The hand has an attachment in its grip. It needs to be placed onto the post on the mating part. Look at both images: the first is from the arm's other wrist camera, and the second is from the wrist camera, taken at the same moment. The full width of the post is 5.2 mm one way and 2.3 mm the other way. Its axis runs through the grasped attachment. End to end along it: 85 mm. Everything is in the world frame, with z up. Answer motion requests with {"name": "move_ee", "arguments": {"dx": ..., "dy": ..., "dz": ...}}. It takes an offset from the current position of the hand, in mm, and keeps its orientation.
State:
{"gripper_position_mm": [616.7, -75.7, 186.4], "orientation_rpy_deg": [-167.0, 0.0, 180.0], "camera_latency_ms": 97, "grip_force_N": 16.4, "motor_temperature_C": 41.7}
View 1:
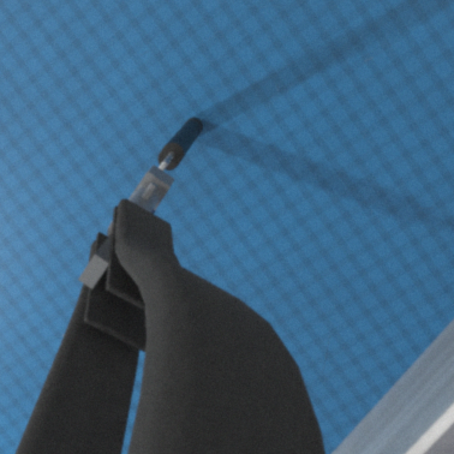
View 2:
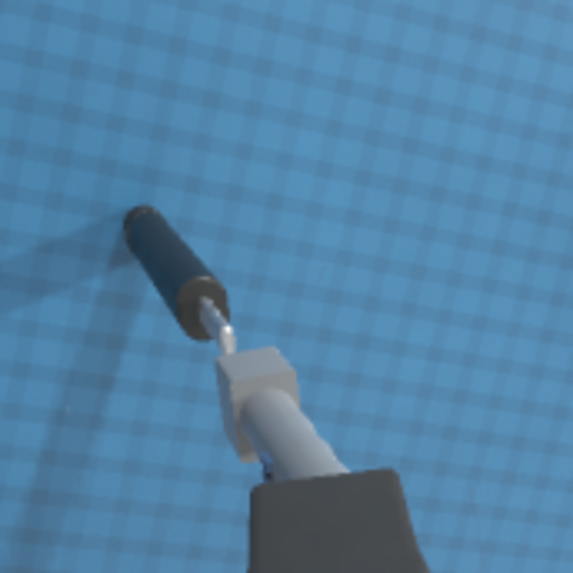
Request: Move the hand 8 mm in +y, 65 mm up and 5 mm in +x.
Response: {"name": "move_ee", "arguments": {"dx": 5.0, "dy": 8.0, "dz": 65.0}}
